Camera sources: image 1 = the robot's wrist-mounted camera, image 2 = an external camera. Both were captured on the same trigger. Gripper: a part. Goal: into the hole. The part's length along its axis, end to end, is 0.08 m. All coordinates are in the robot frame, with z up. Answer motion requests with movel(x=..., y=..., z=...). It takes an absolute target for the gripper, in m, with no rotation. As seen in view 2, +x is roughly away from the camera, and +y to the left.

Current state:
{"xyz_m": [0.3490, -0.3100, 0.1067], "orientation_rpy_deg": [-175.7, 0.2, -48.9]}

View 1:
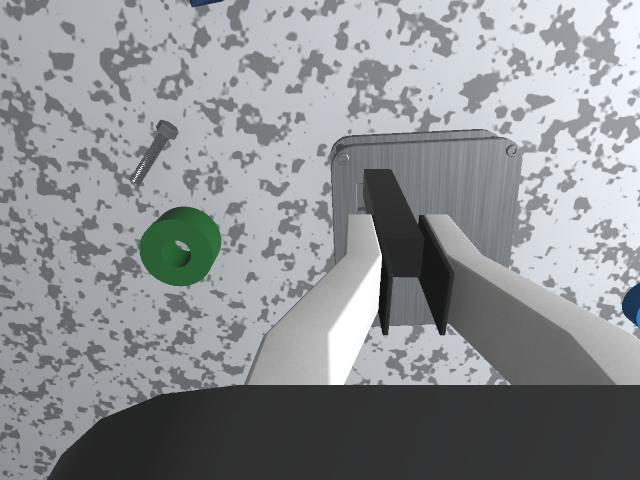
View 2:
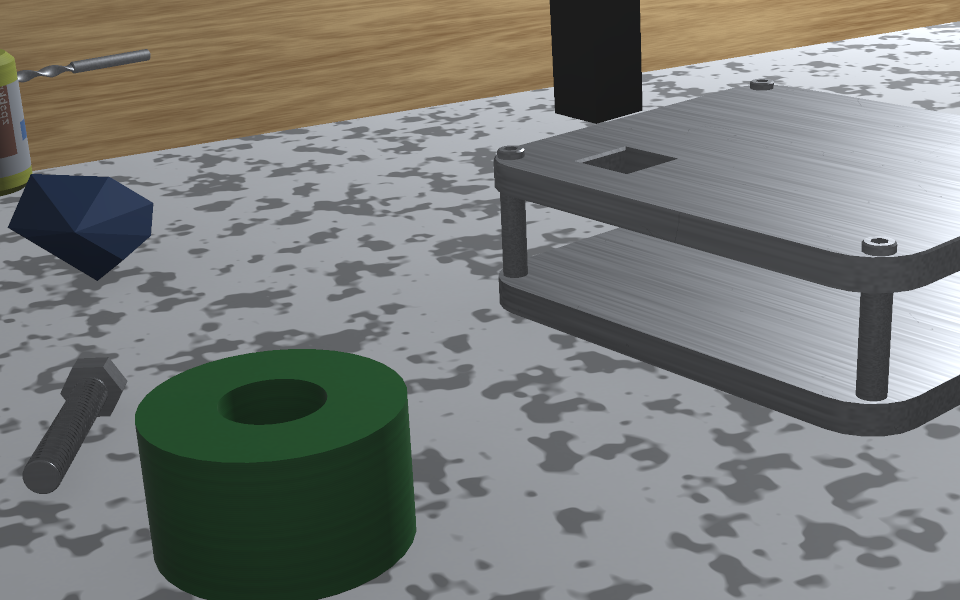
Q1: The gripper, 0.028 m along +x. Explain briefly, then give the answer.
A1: Now at [0.3490, -0.3100, 0.1067]
Move by [0.0280, 0.0000, 0.0000]
x: 0.3490 + 0.0280 = 0.3770
y: -0.3100 + 0.0000 = -0.3100
z: 0.1067 + 0.0000 = 0.1067
Answer: movel(x=0.3770, y=-0.3100, z=0.1067)
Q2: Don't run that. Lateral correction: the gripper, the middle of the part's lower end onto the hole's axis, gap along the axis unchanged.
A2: movel(x=0.3411, y=-0.3150, z=0.1067)
